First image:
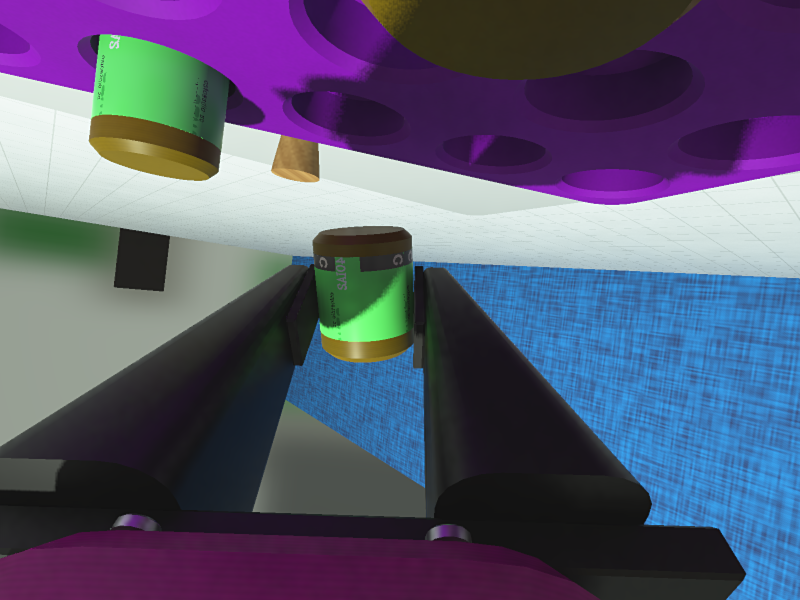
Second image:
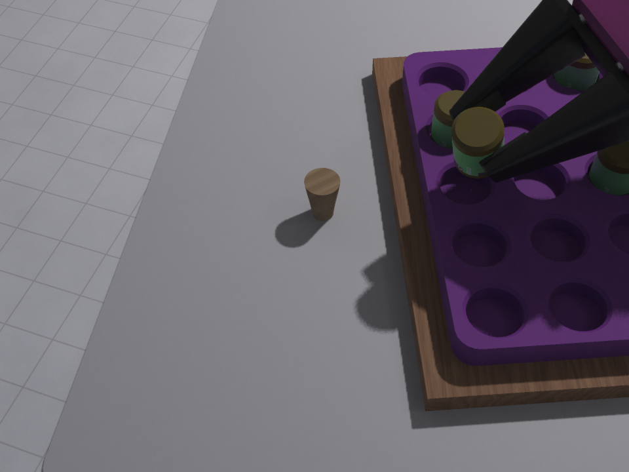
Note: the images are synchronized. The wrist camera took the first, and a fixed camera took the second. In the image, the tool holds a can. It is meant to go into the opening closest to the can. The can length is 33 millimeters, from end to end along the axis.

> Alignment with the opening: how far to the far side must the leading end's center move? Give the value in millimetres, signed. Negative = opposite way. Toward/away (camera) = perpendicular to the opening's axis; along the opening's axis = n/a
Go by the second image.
6
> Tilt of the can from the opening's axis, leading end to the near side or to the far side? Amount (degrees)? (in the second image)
Far side, 16°
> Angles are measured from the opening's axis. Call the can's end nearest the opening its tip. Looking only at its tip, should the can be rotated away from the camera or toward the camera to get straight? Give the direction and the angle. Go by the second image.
Toward the camera, 16°
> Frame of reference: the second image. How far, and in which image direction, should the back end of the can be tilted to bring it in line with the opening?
6° to the right
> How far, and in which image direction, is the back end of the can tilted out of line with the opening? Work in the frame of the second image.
6° to the left
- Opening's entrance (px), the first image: (347, 122)
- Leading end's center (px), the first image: (362, 230)
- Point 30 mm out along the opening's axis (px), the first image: (334, 234)
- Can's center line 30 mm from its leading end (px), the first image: (368, 335)
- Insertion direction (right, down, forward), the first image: [0.13, -0.99, -0.02]
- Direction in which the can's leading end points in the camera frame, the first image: [-0.04, -0.96, -0.27]
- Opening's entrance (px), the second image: (466, 182)
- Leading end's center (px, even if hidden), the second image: (478, 158)
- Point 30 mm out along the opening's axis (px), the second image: (472, 146)
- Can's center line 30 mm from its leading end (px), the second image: (477, 130)
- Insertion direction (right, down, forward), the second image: [0.02, 0.60, 0.80]
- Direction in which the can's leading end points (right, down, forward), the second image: [0.19, 0.39, 0.90]
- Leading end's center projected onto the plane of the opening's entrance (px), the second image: (471, 191)
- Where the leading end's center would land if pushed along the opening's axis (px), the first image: (375, 125)
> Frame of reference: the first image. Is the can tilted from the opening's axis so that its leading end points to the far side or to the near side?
Near side
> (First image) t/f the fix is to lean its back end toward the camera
true
